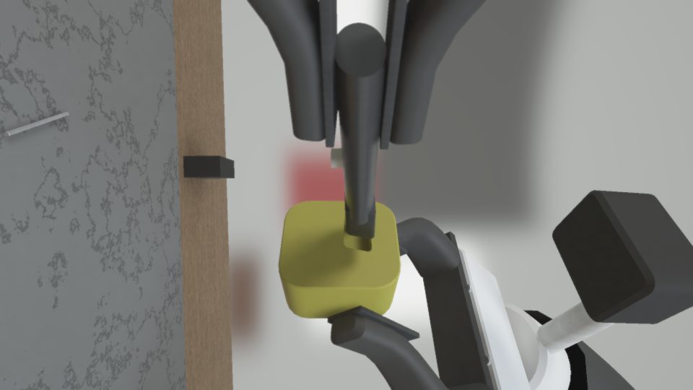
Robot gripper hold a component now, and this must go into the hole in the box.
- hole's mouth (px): (357, 231)
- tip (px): (359, 219)
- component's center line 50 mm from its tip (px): (359, 63)
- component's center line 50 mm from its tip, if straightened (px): (371, 63)
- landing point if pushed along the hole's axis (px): (358, 236)
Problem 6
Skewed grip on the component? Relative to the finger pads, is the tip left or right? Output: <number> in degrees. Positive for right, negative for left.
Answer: 2
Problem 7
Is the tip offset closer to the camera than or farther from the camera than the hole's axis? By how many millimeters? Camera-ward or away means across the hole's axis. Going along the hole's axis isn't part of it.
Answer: closer, 2.2 mm
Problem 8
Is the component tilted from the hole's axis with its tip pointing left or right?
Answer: right
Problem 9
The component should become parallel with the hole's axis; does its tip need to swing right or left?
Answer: left
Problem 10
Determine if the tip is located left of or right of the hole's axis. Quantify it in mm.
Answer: right, 0.4 mm
